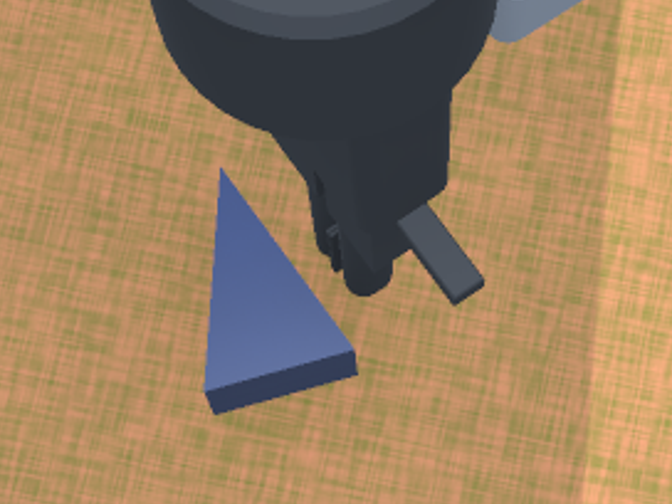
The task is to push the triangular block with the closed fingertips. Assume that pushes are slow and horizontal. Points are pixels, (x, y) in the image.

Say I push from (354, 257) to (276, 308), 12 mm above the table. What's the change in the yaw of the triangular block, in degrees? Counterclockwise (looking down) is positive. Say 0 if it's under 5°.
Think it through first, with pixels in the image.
In the image, it goes mostly left.
The center of mass is at (263, 315).
The push's line passes through the center of mass.
Pushing left, through the center of mass, slides it with almost no turn.
Answer: 0
